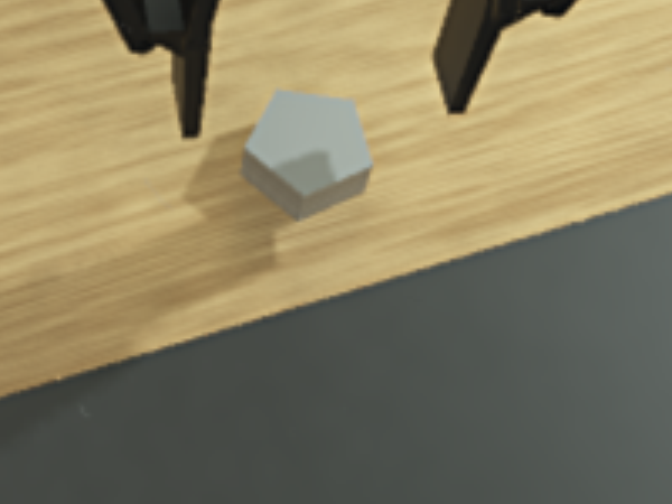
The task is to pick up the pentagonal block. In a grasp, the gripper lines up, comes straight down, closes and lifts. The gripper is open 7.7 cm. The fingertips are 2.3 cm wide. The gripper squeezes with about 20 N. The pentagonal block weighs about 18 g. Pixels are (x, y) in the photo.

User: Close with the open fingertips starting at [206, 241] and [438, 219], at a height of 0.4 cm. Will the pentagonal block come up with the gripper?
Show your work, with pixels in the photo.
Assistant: Way in: clear.
The fingers overlap it by 1.3 cm from their tips.
They meet a corner or a slope.
That's too steep for friction to hold.
Answer: No
